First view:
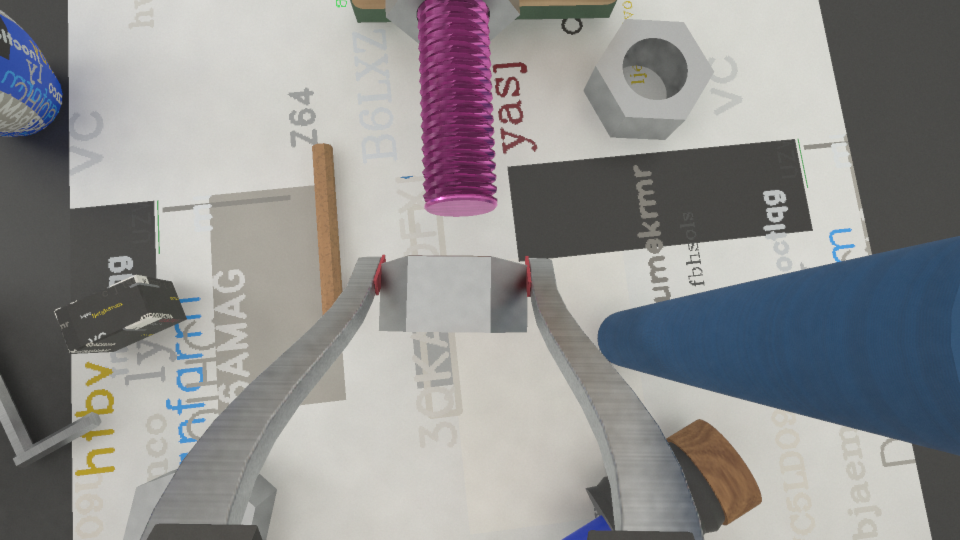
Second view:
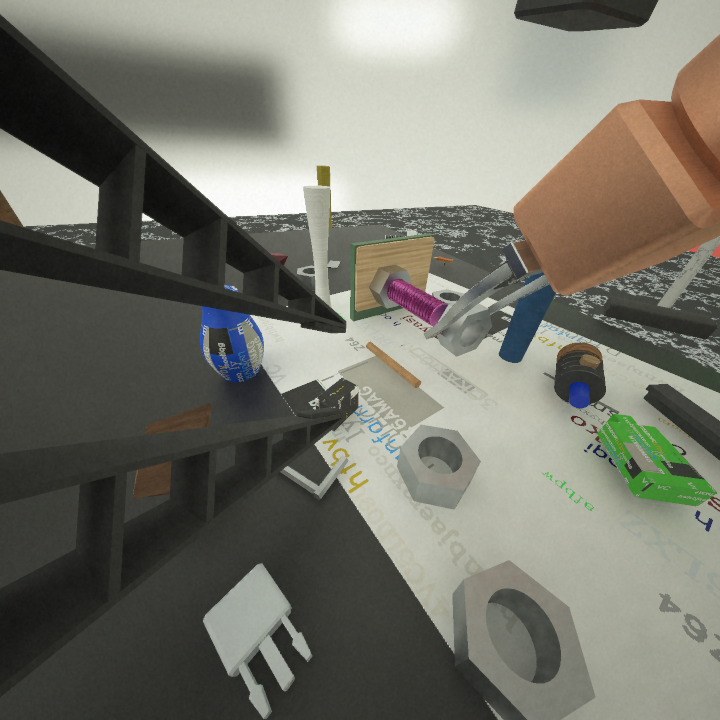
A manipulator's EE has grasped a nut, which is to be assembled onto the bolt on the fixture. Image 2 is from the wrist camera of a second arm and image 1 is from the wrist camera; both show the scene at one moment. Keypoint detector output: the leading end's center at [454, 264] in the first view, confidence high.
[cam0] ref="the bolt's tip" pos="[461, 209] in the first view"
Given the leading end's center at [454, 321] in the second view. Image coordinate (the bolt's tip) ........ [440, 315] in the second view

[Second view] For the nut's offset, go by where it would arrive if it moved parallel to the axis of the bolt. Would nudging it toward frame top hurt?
Yes
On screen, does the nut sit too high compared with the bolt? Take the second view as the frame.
Yes
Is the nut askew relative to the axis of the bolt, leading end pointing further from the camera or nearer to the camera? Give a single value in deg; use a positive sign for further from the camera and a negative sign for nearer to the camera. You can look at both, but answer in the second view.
+2
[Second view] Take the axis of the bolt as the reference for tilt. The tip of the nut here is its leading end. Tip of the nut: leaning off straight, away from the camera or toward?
Away
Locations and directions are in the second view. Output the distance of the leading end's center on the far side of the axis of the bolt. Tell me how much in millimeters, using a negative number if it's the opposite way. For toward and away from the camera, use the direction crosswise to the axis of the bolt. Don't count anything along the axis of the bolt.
-4.2
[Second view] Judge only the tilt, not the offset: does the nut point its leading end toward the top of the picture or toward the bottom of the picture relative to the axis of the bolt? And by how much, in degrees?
up, 2°
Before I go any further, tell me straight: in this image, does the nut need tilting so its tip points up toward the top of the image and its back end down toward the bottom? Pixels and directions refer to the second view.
No
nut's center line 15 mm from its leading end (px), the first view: [453, 313]
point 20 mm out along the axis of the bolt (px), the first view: [463, 272]
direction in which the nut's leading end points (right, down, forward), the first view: [0.01, -0.99, 0.12]
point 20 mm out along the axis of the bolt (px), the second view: [457, 325]
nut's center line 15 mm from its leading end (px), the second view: [467, 330]
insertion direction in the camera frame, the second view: [-0.52, -0.53, 0.68]
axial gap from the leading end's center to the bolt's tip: 17.8 mm
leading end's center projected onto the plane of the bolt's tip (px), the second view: [439, 313]
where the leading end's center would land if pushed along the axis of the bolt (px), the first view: [451, 206]
